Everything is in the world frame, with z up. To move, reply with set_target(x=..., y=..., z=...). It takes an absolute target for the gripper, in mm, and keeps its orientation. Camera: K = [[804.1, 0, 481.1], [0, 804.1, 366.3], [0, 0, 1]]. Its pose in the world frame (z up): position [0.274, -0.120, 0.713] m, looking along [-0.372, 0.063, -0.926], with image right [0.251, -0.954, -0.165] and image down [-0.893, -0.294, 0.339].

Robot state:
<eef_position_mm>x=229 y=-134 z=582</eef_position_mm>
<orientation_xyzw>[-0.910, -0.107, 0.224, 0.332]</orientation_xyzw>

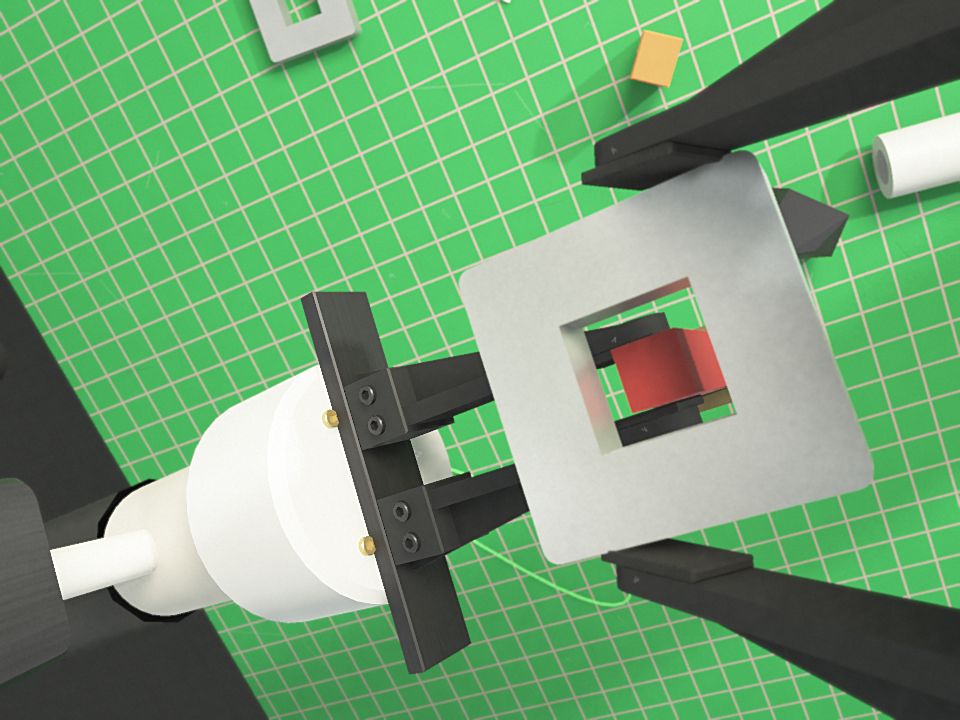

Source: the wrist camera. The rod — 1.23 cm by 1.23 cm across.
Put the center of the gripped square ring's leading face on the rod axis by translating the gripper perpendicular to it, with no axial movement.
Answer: set_target(x=227, y=-132, z=582)
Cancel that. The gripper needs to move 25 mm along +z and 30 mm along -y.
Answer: set_target(x=229, y=-164, z=607)
